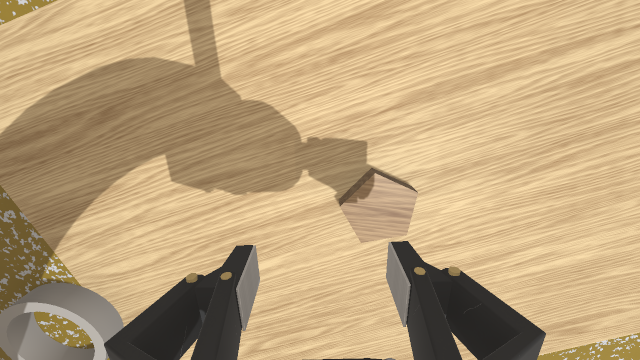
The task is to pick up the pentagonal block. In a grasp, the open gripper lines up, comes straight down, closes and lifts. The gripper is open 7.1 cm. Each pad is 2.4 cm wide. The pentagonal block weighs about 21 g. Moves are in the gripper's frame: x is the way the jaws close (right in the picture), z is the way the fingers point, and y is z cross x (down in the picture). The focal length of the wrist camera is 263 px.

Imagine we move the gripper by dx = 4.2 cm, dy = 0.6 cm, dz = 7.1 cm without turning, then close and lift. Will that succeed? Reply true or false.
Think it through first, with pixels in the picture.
Open fingertips: [329, 212] and [417, 210]
Their height above the table: 1.0 cm
Way in: clear.
The fingers overlap it by 0.4 cm from their tips.
Width at the pads: 5.9 cm
Once gripped, the pads press on it head-on.
Weight: about 21 g
Center of mass: [378, 207], 0.2 cm horizontally from the middle of where it's gripped
The pads can hold that.
Answer: true
